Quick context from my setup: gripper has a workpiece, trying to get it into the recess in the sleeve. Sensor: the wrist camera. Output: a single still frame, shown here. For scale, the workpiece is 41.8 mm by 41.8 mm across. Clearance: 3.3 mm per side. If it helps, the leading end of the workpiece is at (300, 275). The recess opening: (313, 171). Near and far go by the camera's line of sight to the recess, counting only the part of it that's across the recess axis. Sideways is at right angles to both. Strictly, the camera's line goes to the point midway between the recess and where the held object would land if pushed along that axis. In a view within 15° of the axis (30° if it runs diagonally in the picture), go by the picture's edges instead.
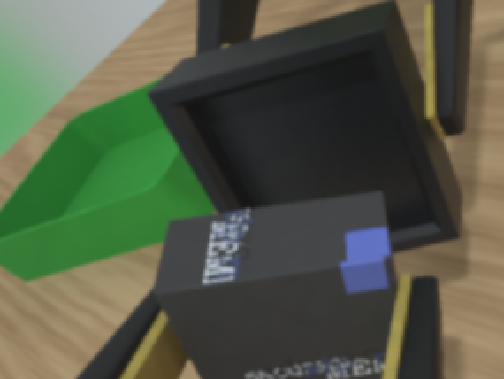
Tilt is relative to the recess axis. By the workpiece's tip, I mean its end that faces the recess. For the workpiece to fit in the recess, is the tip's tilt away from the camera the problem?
No
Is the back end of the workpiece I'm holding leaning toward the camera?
No.
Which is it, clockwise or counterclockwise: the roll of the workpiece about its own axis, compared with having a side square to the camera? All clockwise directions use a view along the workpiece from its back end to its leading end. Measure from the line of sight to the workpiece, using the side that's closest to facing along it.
counterclockwise
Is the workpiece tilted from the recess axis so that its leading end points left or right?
left
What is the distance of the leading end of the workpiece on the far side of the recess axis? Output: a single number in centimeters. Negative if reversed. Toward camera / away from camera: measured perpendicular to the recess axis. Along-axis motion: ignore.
0.60
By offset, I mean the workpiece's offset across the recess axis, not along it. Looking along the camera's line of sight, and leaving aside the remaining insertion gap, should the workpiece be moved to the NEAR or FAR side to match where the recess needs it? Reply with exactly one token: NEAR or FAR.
NEAR
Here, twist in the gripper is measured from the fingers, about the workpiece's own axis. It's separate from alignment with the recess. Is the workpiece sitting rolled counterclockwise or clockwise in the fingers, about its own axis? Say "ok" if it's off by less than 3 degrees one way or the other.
ok
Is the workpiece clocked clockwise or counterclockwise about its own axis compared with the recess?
clockwise
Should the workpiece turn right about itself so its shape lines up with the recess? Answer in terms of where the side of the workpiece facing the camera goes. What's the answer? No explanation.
no
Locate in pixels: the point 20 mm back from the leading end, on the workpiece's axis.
(298, 346)
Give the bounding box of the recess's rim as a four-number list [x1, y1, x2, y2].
[180, 58, 432, 264]
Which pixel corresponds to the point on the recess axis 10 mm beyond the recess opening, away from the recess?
(305, 191)
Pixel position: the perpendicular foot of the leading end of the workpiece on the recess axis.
(281, 246)
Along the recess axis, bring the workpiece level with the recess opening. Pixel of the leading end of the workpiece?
(328, 198)
